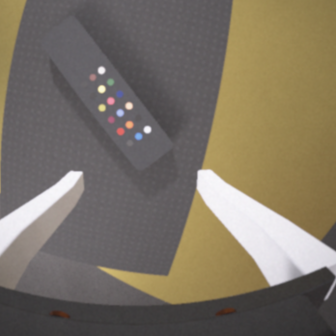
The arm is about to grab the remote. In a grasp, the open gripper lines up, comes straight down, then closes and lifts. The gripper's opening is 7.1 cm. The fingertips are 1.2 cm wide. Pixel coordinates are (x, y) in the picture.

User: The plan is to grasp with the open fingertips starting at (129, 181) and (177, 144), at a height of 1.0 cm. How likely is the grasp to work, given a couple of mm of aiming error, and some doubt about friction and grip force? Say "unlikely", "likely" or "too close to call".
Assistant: unlikely
